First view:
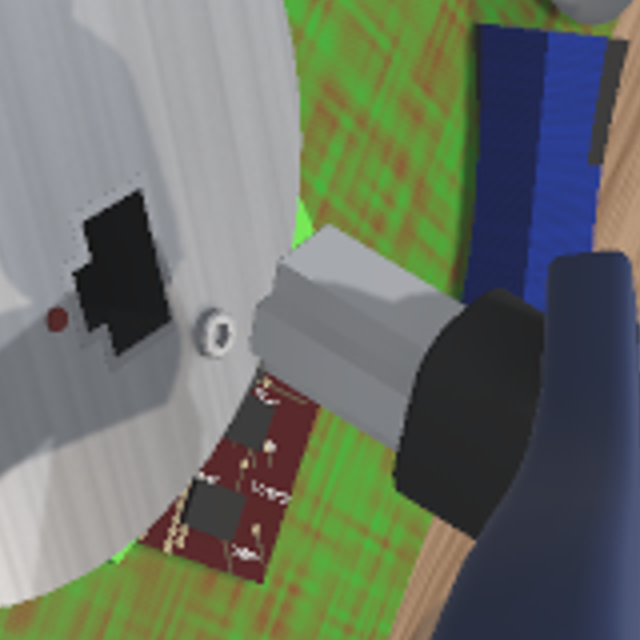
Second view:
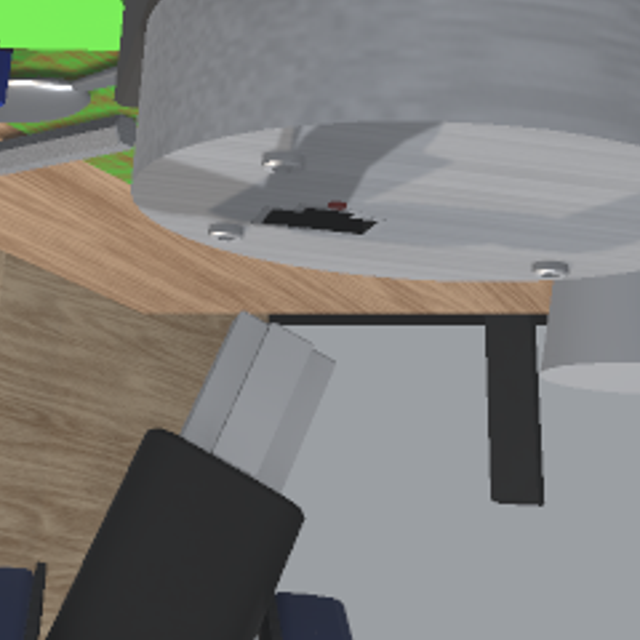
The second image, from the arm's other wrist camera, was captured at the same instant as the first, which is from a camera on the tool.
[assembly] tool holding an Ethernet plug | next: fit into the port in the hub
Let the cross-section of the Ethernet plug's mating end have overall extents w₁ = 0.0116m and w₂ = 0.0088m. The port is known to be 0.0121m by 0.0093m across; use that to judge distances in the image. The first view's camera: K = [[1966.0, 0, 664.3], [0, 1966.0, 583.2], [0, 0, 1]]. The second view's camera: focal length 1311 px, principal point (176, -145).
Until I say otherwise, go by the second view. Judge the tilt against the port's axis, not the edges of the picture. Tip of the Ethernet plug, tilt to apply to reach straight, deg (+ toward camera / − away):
4°

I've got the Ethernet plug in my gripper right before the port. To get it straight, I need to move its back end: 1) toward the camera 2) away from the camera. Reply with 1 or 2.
2

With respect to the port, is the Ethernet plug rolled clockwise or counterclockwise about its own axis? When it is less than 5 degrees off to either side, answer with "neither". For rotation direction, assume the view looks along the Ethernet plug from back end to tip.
neither

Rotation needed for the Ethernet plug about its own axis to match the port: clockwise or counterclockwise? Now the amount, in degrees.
clockwise, 2 degrees

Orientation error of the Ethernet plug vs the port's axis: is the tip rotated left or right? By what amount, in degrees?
right, 22 degrees

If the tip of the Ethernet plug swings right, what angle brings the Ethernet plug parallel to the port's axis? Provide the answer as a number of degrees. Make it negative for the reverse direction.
-22

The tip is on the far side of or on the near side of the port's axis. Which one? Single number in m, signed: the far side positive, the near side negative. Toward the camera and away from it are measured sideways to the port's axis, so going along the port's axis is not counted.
0.0047
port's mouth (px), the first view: (127, 273)
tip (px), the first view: (292, 295)
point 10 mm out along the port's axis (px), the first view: (224, 293)
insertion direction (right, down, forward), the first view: [-0.88, -0.23, 0.42]
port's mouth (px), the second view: (318, 221)
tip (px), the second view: (284, 339)
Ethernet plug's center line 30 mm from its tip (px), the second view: (160, 614)
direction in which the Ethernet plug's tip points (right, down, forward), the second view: [0.46, -0.76, 0.47]
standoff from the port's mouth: 0.0122 m
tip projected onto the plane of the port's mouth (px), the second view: (288, 229)
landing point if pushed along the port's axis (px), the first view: (176, 271)
